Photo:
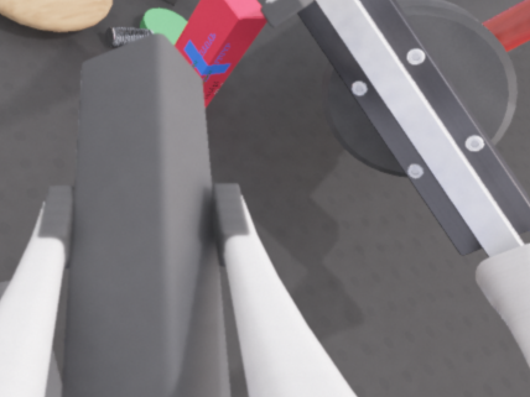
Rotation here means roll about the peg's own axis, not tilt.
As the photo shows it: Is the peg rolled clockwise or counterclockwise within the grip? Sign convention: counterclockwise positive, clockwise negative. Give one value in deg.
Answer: 30
